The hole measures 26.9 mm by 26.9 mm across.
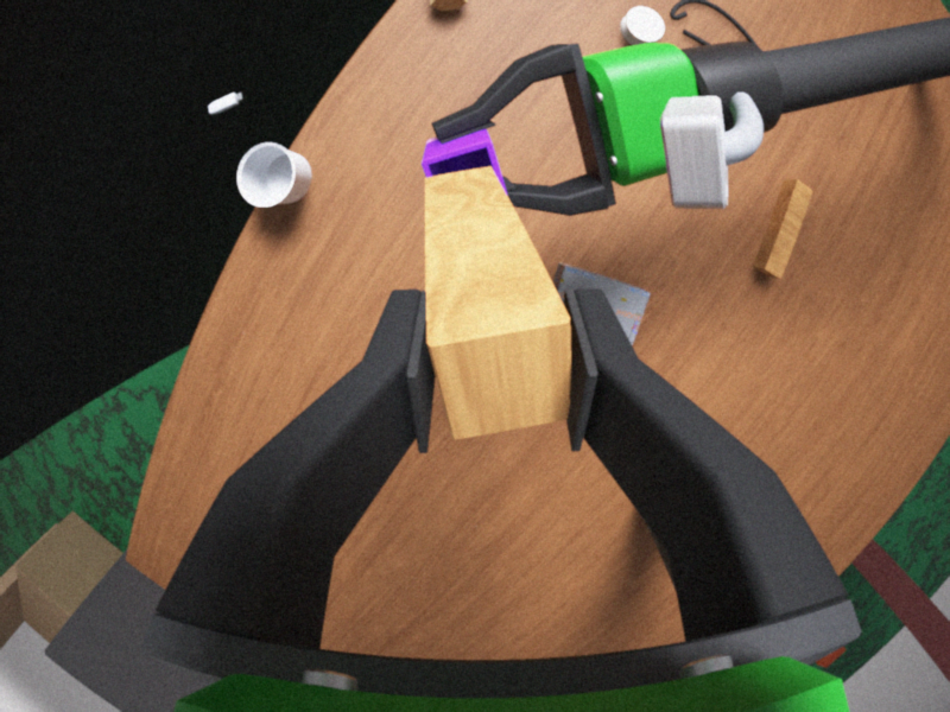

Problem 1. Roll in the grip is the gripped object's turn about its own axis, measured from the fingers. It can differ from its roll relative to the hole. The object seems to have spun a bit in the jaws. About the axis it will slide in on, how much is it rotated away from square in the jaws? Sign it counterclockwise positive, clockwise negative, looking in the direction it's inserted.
8°
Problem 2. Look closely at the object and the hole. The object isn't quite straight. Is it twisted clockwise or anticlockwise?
clockwise
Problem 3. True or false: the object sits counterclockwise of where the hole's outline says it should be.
False.
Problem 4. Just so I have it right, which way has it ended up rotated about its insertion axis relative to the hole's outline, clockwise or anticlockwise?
Clockwise
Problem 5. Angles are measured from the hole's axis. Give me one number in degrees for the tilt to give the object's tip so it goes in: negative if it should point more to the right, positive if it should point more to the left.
-3°
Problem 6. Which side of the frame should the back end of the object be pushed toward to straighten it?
Left
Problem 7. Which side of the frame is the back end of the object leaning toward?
Right
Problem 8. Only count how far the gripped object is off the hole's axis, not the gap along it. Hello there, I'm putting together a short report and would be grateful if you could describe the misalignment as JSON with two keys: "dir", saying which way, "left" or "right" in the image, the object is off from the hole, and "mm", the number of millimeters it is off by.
{"dir": "left", "mm": 2.0}
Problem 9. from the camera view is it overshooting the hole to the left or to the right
to the left
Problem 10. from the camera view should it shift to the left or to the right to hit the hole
to the right
